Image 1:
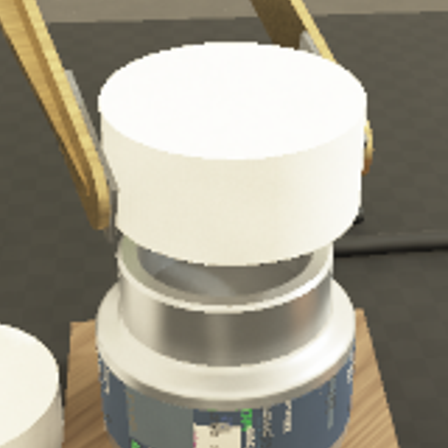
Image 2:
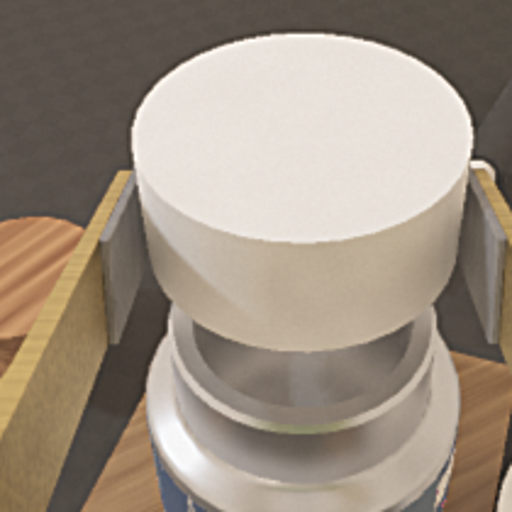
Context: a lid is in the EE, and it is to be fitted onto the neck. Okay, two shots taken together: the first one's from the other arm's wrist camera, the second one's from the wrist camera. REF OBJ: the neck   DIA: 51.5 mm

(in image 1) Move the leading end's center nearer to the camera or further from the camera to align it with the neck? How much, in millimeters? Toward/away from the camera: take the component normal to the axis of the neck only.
5.6 mm further
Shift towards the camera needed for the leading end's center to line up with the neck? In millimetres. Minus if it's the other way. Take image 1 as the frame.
-5.6
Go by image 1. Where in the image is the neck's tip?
(225, 246)
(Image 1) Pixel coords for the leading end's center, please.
(233, 197)
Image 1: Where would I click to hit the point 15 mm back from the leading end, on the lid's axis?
(233, 137)
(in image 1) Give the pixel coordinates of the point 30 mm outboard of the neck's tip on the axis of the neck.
(223, 132)
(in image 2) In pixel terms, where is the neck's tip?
(302, 315)
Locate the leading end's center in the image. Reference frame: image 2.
(302, 231)
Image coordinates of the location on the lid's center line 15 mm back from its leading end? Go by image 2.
(302, 169)
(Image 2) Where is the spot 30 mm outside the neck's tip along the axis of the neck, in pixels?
(301, 198)
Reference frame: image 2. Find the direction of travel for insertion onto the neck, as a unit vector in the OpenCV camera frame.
[0.01, 0.78, 0.63]
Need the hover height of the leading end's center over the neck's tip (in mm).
16.5
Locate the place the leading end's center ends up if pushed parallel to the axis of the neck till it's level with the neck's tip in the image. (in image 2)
(302, 292)
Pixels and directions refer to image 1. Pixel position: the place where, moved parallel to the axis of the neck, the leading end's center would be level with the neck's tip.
(233, 258)
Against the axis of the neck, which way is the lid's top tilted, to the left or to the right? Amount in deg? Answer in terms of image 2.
0 deg
